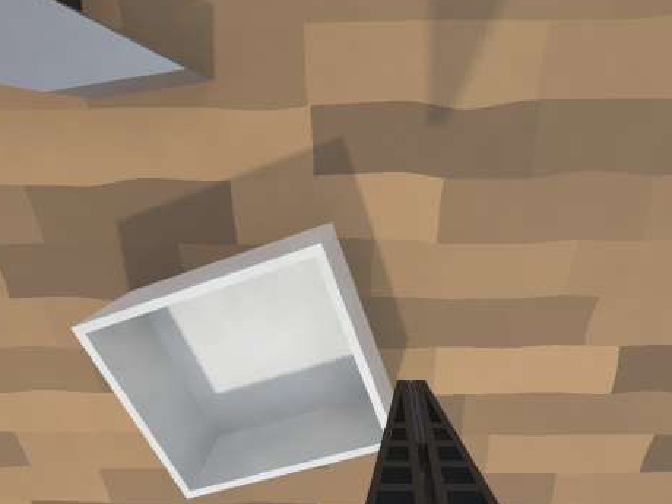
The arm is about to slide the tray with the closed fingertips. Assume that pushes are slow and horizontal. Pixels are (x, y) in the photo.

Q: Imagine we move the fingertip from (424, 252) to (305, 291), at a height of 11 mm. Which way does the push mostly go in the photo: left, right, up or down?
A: left

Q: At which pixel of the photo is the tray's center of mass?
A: (259, 359)

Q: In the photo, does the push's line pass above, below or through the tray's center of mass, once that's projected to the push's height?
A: Above it

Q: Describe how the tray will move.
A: It slides, and turns counterclockwise by about 10° (seen from above).
